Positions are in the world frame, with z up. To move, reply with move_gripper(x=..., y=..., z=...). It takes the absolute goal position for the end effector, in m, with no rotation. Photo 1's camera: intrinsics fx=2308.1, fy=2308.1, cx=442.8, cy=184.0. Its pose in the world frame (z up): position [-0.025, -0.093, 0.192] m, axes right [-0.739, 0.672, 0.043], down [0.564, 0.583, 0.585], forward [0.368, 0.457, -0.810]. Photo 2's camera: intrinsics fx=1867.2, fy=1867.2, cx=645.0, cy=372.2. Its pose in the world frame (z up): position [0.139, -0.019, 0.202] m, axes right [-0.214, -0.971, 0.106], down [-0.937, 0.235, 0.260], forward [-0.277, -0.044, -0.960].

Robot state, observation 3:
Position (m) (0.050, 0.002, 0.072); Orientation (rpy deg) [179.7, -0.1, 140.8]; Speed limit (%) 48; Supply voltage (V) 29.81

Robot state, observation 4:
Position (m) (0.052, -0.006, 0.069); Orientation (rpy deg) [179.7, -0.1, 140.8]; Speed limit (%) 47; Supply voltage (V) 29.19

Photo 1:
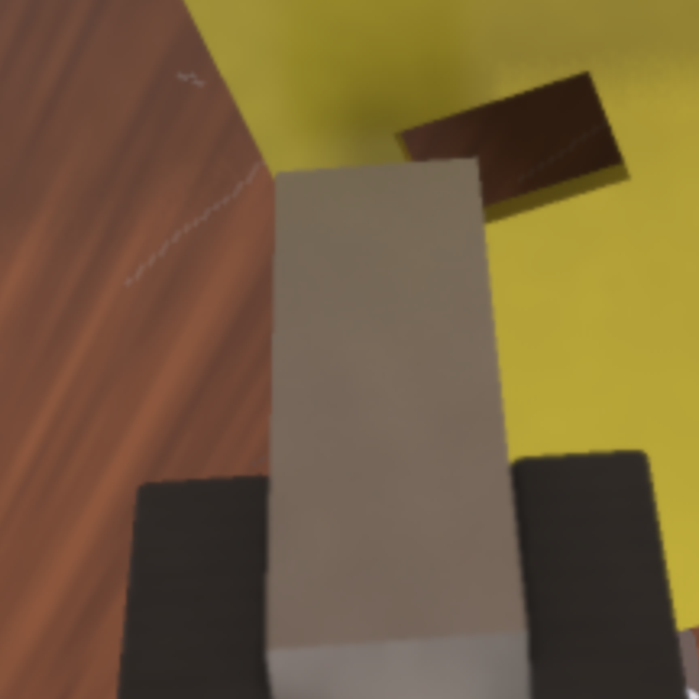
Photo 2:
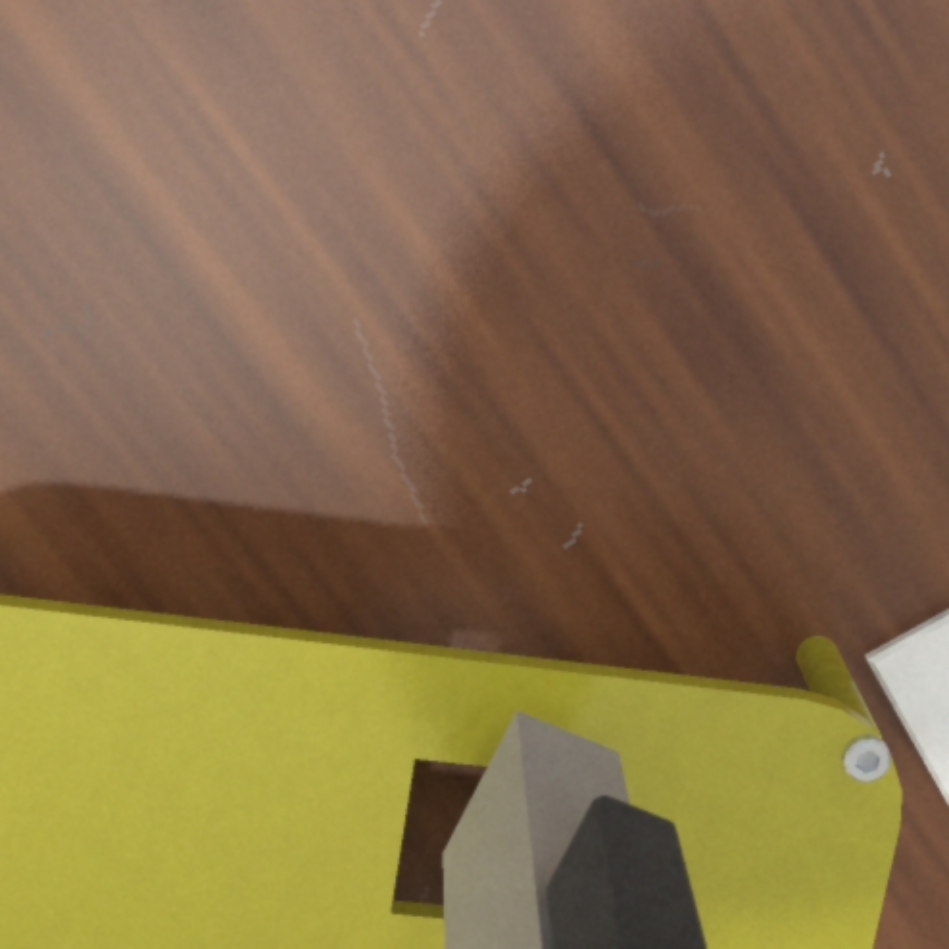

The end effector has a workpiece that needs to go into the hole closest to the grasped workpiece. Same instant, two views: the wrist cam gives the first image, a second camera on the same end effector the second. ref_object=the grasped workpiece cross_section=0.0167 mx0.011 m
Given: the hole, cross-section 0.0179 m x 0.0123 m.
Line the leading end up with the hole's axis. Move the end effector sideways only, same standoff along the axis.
move_gripper(x=0.044, y=0.003, z=0.069)
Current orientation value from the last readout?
[179.7, -0.1, 140.8]
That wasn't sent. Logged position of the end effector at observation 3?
(0.050, 0.002, 0.072)
